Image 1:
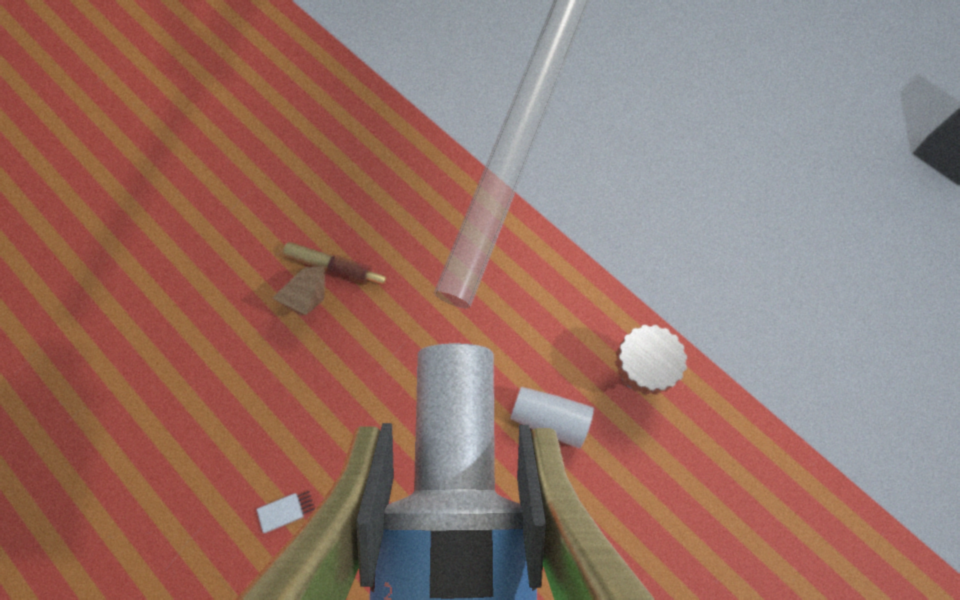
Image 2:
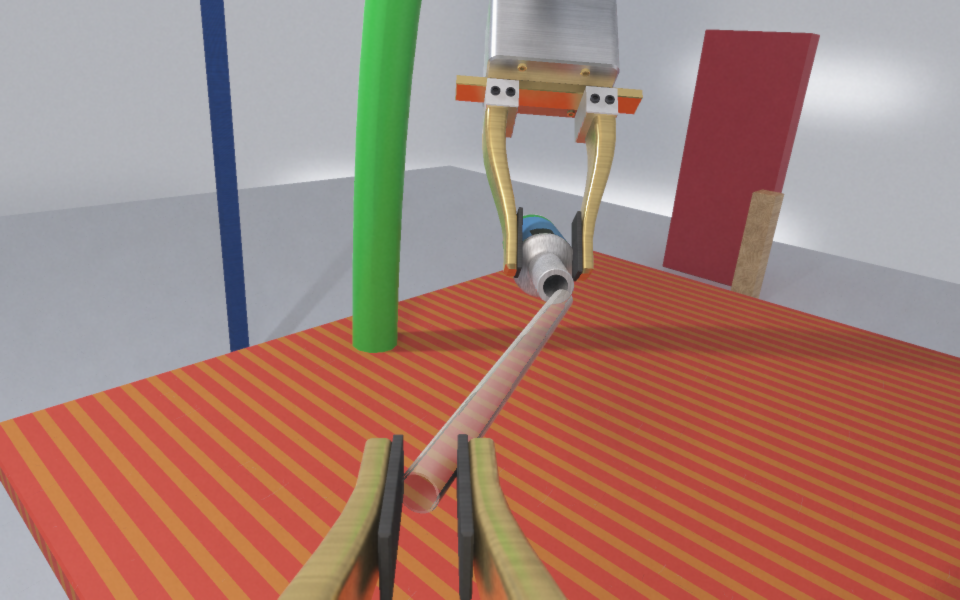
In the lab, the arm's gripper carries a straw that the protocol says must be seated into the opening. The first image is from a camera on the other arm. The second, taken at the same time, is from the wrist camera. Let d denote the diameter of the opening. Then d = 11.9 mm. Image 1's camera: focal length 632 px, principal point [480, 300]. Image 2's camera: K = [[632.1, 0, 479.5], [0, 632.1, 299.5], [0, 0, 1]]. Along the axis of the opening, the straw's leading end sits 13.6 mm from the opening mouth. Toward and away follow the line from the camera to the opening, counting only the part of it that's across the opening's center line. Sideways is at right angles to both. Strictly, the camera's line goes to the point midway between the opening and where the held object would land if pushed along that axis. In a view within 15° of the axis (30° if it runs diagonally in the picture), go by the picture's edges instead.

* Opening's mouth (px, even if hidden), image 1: [455, 352]
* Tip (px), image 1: [451, 299]
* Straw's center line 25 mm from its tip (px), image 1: [487, 211]
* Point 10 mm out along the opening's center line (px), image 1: [455, 311]
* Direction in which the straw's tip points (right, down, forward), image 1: [-0.35, 0.90, -0.27]
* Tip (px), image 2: [562, 299]
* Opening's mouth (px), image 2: [555, 286]
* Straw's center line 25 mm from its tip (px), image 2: [551, 314]
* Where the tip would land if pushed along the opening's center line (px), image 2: [557, 290]
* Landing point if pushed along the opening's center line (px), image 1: [451, 354]

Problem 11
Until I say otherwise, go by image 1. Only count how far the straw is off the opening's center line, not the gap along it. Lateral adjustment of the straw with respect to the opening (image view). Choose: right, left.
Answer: Right

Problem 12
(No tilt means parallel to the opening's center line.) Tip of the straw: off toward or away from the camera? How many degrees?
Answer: Away, 3°

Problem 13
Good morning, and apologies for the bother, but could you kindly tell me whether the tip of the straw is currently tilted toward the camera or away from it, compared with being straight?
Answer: Away

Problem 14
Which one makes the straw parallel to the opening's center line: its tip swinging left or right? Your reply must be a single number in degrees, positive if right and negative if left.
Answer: +21

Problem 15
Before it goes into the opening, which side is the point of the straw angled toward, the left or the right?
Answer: It's angled toward the left.

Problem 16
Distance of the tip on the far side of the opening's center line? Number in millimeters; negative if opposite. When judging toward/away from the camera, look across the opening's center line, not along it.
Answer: +1.9

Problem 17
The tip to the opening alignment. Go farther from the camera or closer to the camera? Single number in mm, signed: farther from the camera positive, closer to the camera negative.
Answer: -1.9

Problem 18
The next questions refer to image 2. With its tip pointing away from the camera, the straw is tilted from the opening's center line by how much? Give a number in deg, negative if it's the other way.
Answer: +13

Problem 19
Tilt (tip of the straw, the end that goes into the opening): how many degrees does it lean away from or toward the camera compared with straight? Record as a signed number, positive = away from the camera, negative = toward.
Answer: 13°
